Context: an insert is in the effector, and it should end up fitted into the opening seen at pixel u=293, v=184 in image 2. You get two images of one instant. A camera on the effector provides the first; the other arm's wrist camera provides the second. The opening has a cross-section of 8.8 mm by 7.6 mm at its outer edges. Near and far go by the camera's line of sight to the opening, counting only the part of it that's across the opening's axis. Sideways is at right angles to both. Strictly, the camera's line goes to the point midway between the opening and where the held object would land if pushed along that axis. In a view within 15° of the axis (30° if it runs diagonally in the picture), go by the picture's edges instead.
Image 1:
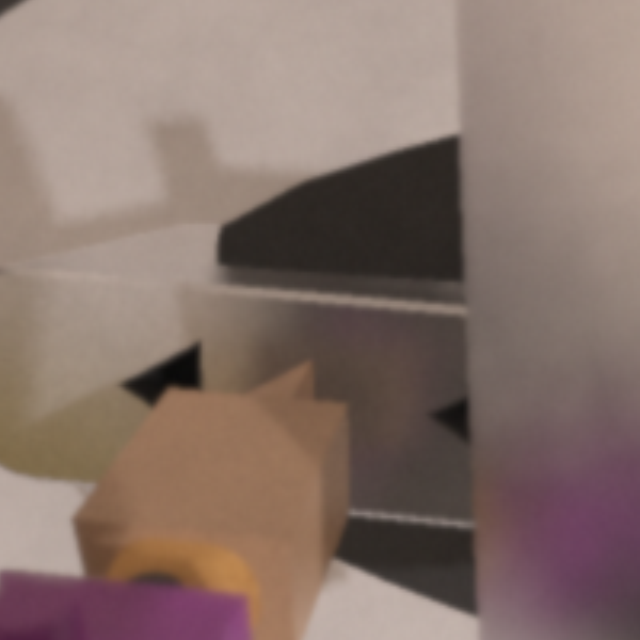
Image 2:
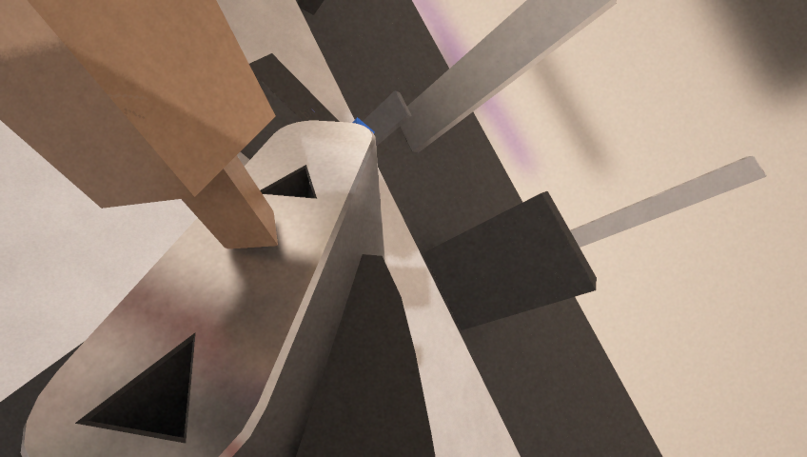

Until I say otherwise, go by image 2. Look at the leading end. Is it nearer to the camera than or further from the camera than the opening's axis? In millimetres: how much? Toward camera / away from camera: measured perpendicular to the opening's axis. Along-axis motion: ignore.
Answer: 10 mm nearer

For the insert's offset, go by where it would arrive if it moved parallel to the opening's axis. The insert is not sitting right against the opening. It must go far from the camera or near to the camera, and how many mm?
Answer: Far from the camera, by 10 mm.

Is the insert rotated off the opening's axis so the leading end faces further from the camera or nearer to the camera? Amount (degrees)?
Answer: 8 degrees nearer

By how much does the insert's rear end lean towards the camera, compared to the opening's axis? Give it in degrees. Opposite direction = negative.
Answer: -8

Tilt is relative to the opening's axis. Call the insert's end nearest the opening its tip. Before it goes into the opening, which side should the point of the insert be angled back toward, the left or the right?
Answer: It should be angled back toward the left.
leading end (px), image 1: x=292, y=395
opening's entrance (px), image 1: x=174, y=390
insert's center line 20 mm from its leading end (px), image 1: x=235, y=500
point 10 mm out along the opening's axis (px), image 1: x=138, y=414
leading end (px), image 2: x=260, y=235
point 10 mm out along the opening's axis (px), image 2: x=273, y=124
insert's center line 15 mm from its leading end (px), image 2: x=176, y=124
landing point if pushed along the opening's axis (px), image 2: x=262, y=240
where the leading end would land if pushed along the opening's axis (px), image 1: x=294, y=393

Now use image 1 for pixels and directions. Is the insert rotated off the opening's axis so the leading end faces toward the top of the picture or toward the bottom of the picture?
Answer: up

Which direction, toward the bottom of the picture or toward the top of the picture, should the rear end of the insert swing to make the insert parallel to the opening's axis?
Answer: up
